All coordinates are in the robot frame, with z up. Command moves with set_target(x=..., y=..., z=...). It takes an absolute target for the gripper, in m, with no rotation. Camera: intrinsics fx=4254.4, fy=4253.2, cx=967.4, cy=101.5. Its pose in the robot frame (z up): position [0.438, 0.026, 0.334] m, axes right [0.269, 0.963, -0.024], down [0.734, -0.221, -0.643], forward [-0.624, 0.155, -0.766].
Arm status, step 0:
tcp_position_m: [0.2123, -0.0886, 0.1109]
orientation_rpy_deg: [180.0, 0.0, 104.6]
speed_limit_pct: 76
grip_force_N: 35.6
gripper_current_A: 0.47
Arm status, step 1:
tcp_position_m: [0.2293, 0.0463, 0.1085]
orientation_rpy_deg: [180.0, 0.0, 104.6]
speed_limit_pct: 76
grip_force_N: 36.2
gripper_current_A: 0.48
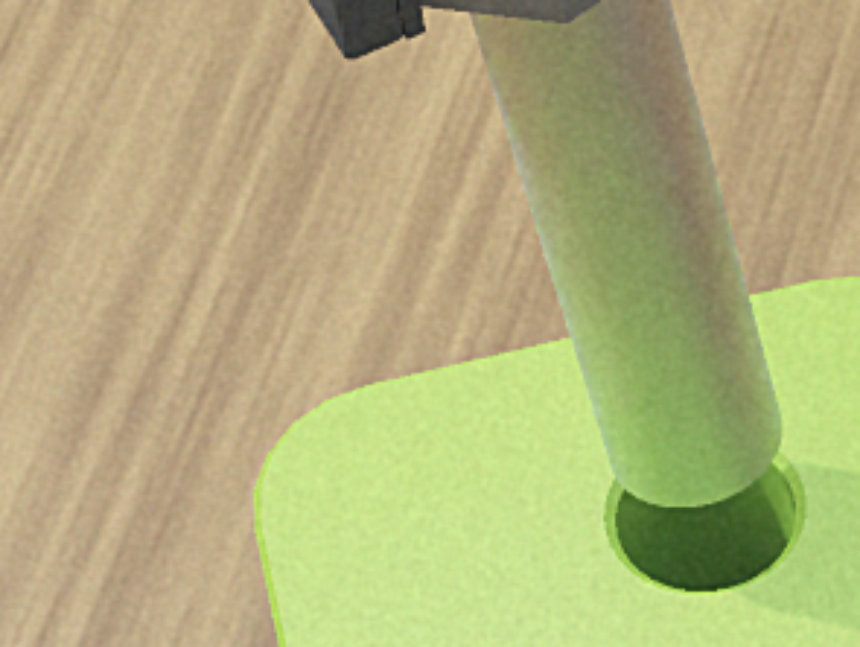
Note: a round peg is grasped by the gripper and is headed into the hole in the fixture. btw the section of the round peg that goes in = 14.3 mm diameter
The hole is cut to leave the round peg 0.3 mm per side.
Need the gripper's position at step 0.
[0.2123, -0.0886, 0.1109]
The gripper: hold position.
set_target(x=0.2293, y=0.0463, z=0.1085)
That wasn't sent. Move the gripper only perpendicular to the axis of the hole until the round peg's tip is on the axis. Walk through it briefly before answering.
Now at [0.2293, 0.0463, 0.1085]
Move by [-0.0001, -0.0001, 0.0000]
x: 0.2293 - 0.0001 = 0.2292
y: 0.0463 - 0.0001 = 0.0462
z: 0.1085 + 0.0000 = 0.1085
Answer: set_target(x=0.2292, y=0.0462, z=0.1085)
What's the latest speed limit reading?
76%
